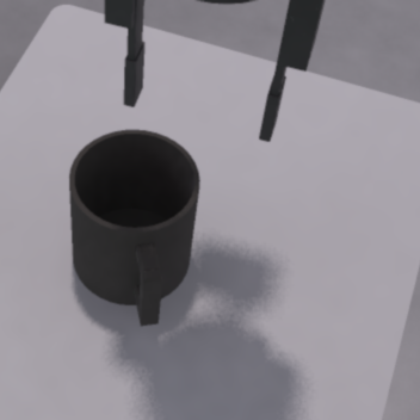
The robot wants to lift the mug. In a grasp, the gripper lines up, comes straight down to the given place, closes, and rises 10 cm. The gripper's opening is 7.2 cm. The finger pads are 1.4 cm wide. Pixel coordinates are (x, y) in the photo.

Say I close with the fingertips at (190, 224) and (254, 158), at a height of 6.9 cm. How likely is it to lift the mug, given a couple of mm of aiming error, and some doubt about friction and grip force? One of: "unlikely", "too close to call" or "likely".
unlikely
